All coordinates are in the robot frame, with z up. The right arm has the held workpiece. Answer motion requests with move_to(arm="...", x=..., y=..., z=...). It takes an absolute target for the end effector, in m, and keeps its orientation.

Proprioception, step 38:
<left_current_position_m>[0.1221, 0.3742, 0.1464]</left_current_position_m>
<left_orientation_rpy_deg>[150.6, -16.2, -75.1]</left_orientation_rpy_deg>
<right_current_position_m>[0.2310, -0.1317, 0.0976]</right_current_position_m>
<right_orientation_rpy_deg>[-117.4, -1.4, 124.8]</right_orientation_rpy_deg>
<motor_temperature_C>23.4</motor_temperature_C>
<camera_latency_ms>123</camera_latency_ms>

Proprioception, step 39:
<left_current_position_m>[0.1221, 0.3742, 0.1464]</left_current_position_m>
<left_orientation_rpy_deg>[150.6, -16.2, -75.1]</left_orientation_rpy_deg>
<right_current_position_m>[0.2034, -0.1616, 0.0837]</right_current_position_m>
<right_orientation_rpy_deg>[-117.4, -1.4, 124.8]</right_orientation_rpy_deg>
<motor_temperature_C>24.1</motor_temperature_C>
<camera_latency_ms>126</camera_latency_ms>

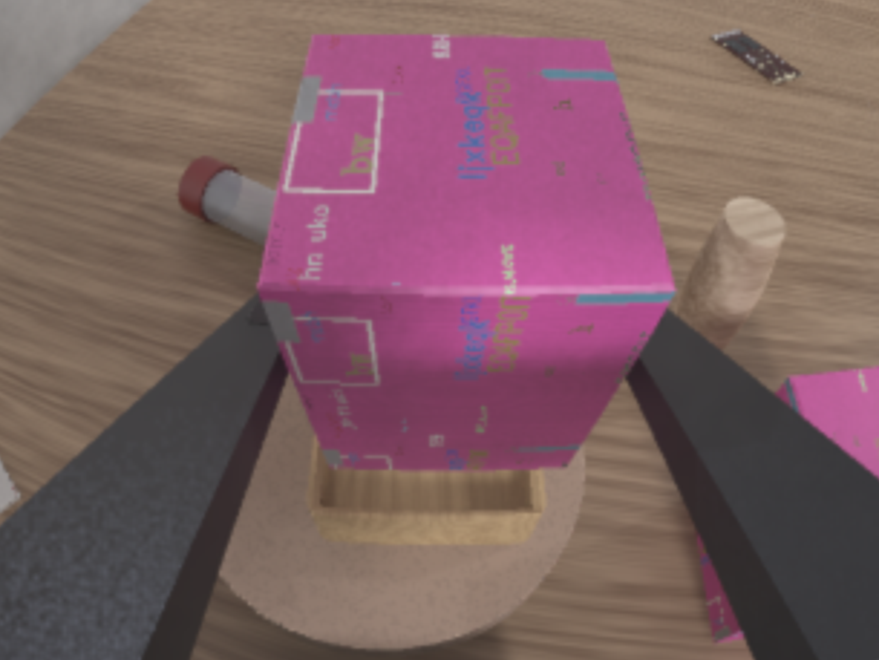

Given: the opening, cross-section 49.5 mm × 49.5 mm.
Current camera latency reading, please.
126 ms

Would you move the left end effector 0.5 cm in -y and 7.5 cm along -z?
move_to(arm="left", x=0.1221, y=0.3692, z=0.0714)

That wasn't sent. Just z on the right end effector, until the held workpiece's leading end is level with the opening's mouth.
move_to(arm="right", x=0.2034, y=-0.1616, z=0.0593)
